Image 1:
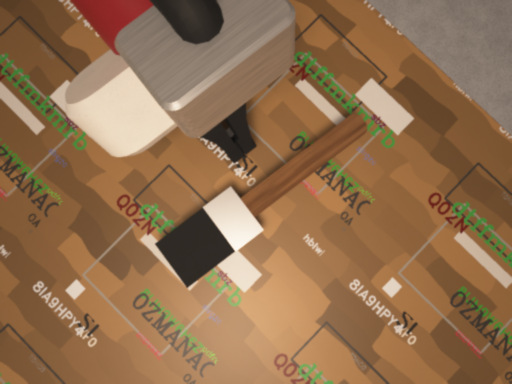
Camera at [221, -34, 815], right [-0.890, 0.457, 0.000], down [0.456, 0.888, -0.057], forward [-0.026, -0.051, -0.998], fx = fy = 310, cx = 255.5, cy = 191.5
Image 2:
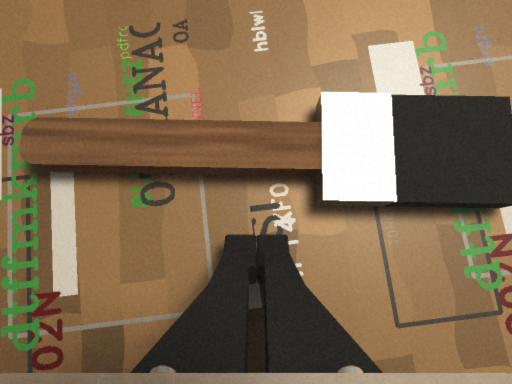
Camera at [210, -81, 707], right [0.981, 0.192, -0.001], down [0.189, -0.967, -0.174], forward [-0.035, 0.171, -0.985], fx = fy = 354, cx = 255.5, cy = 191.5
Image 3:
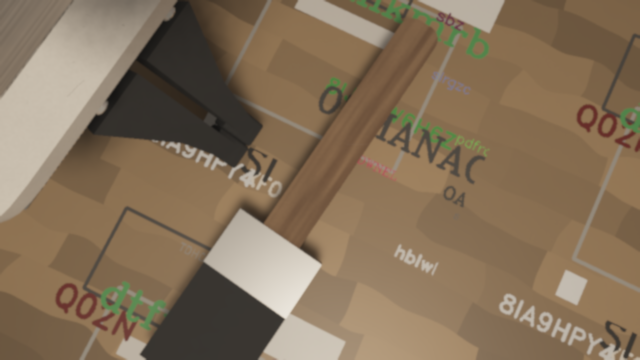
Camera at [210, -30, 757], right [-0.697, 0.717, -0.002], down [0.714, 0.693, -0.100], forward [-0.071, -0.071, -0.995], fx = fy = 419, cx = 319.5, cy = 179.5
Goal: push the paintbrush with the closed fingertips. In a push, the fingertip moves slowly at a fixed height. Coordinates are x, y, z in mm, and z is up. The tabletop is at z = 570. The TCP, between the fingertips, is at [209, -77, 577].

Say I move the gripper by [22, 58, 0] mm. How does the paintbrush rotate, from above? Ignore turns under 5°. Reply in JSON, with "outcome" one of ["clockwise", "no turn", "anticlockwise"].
{"outcome": "no turn"}

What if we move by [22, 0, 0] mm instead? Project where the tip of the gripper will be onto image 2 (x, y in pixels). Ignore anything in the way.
[317, 255]

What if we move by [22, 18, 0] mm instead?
[324, 206]

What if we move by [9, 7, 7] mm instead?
[284, 226]

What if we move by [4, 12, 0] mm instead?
[272, 212]
